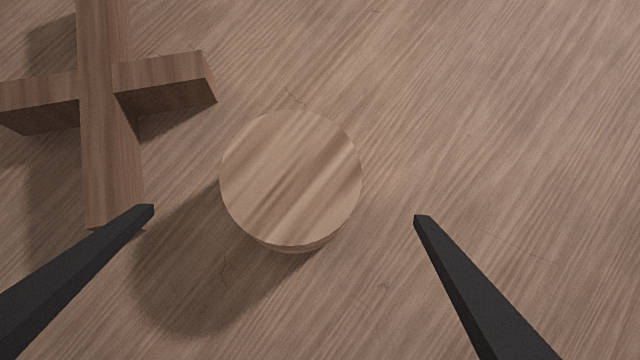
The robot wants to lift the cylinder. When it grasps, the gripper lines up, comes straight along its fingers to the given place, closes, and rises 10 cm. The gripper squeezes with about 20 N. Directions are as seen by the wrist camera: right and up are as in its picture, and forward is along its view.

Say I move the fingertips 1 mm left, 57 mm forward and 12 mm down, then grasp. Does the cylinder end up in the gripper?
No
